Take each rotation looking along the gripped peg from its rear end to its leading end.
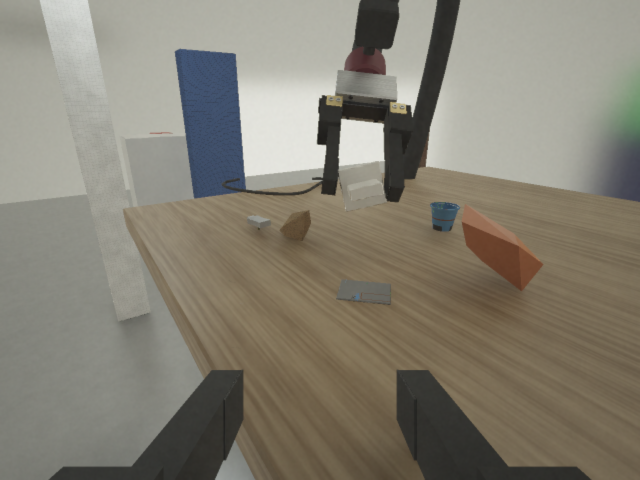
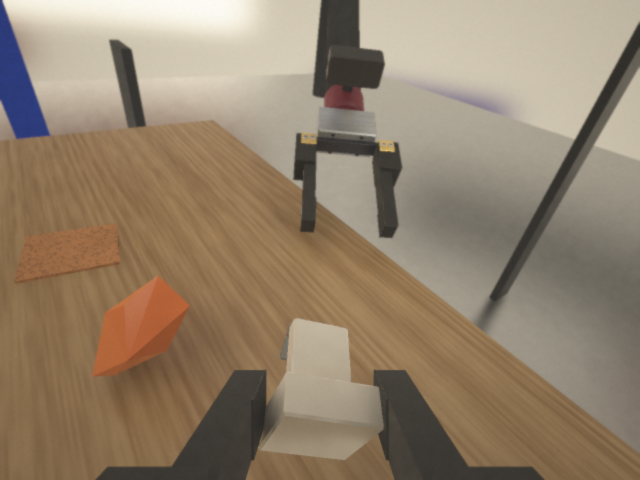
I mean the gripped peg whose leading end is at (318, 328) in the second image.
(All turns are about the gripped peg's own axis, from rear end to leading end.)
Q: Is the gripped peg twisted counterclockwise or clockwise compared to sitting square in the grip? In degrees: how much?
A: 20° clockwise
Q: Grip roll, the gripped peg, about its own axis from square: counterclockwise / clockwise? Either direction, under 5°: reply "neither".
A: clockwise
